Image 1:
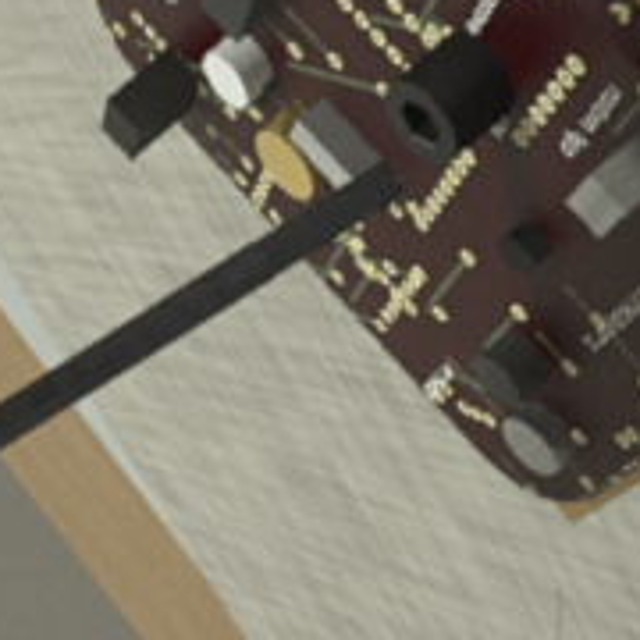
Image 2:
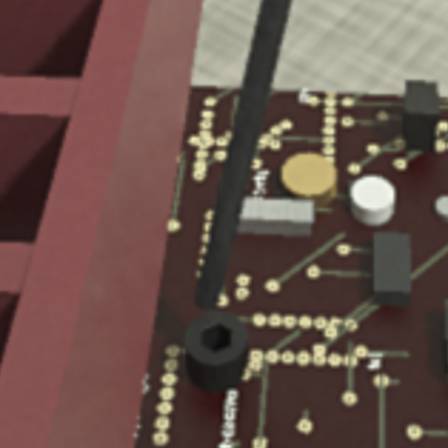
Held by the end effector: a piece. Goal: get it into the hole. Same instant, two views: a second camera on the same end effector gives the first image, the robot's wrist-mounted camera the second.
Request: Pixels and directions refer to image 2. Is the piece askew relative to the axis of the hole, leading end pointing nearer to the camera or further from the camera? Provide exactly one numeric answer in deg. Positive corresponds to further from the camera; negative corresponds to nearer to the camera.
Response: -9
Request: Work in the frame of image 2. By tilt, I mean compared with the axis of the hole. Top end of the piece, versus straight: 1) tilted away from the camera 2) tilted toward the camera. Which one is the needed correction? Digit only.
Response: 2
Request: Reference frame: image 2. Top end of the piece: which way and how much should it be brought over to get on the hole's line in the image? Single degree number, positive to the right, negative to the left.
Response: -12°
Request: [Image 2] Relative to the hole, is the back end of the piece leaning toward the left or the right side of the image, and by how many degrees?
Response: Toward the right side, 12 degrees
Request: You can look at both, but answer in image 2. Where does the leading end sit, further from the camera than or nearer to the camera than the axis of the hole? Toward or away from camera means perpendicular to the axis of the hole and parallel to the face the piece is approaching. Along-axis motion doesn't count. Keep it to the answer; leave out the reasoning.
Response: further
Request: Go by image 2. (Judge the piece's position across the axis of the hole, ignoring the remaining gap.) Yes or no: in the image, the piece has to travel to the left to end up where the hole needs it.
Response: No
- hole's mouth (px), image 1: (419, 123)
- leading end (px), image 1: (392, 178)
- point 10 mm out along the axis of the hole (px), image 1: (305, 220)
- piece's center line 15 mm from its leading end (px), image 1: (200, 299)
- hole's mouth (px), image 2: (216, 337)
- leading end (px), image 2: (206, 301)
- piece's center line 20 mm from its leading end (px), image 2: (239, 158)
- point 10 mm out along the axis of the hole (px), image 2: (215, 277)
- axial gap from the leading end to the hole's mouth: 2.8 mm
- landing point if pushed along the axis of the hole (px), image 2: (206, 317)
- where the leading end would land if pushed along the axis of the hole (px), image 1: (423, 152)
